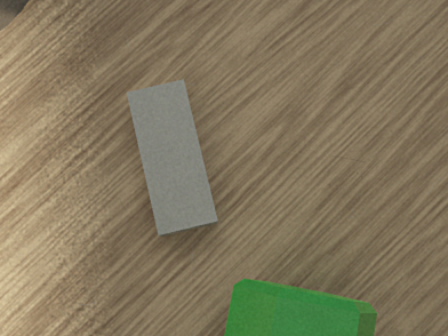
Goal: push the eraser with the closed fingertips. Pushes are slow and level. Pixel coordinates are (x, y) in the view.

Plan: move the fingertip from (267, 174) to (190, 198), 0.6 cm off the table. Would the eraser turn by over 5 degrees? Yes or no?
Yes
